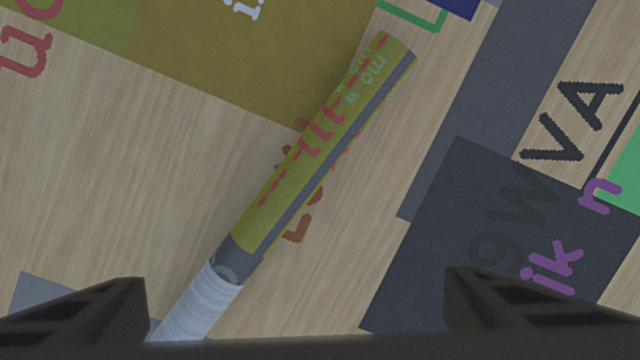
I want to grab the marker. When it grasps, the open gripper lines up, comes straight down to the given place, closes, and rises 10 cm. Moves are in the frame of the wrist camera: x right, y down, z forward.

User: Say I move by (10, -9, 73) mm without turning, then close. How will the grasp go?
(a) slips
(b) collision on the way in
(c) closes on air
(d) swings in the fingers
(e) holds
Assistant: b

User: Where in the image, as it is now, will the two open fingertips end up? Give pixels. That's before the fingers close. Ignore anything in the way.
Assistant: (245, 228) and (420, 222)

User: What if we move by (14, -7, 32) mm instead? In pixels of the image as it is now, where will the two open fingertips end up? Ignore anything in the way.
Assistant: (235, 251) and (462, 243)
